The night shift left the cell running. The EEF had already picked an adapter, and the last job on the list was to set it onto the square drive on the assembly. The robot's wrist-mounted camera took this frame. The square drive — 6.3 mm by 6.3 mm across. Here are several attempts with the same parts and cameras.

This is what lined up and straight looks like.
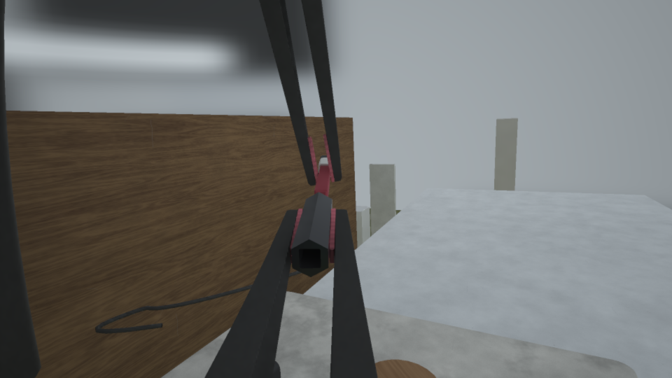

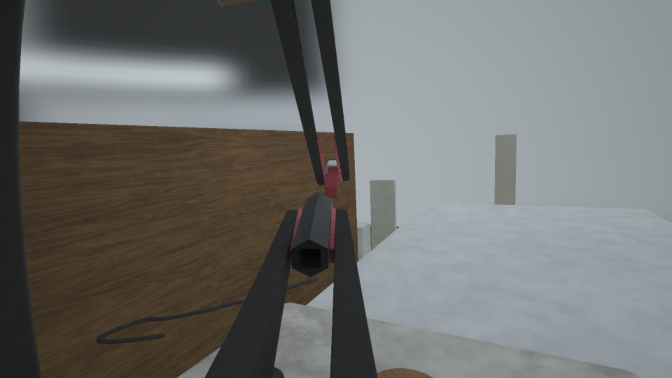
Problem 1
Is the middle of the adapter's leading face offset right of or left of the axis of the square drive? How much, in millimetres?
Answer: Left, 4.5 mm

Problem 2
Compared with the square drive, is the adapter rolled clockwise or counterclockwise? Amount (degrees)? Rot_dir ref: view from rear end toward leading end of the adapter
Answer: 0°

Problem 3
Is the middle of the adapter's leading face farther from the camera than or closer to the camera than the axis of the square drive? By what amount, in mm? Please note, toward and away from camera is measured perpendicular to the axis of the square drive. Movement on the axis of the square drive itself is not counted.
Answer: Farther, 2.0 mm

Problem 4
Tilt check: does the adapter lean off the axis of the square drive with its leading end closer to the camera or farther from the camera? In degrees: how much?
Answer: Closer, 3°

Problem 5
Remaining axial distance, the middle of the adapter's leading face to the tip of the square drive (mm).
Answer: Can't tell exactly when looking along the axis: about 6 to 24 mm. A look from the side would help.

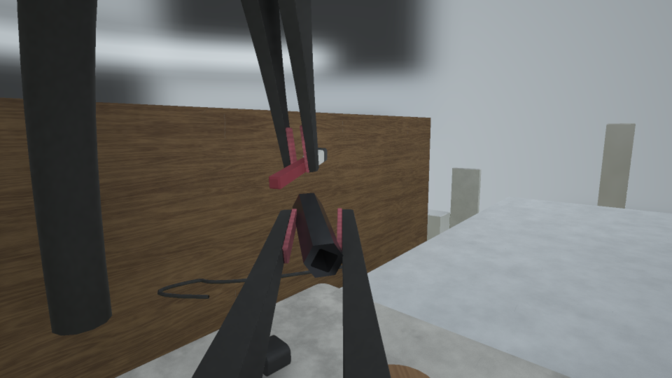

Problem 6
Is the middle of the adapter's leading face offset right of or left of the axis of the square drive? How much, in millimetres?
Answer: Right, 23.6 mm

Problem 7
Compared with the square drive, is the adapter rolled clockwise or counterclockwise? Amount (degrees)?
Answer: Clockwise, 29°

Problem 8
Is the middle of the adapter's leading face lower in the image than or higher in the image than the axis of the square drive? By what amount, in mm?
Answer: Lower, 3.7 mm

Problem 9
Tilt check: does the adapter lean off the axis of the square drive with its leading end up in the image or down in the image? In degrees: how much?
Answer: Up, 2°
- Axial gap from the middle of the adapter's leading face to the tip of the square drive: 16.5 mm

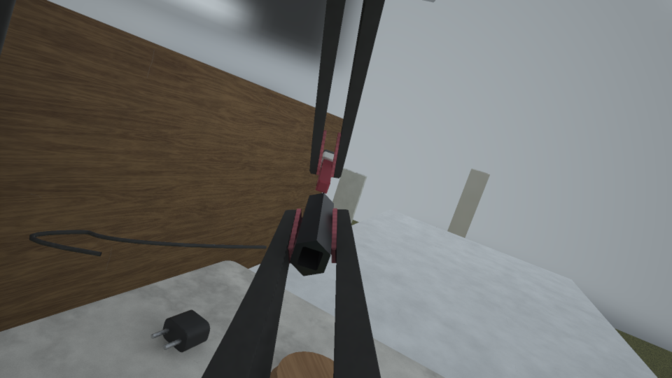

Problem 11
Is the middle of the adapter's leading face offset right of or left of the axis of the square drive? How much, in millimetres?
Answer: 0.0 mm

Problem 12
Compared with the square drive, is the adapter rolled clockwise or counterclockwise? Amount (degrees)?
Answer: 0°

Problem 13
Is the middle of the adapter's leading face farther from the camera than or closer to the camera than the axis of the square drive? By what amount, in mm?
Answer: Farther, 0.1 mm

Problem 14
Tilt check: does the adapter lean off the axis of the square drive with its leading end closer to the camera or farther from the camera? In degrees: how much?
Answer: 0°
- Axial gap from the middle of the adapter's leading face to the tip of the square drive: 28.4 mm

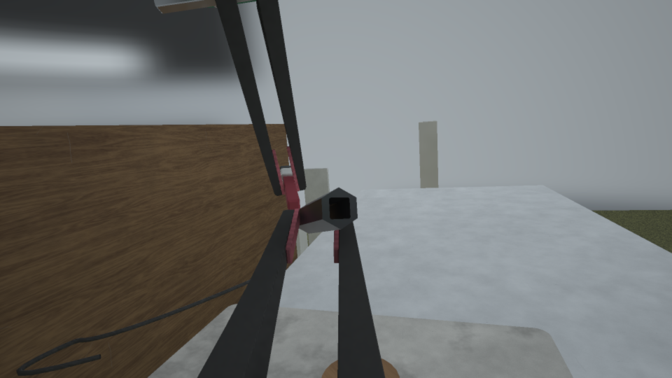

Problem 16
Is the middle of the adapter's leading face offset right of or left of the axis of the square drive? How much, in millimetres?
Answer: Right, 4.8 mm

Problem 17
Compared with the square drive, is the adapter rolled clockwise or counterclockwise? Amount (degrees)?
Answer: Clockwise, 4°

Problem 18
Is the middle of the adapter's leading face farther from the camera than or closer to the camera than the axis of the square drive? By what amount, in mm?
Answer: Closer, 1.5 mm

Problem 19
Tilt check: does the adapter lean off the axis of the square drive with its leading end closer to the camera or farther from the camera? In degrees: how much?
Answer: Farther, 22°
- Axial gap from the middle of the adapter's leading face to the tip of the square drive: 25.6 mm
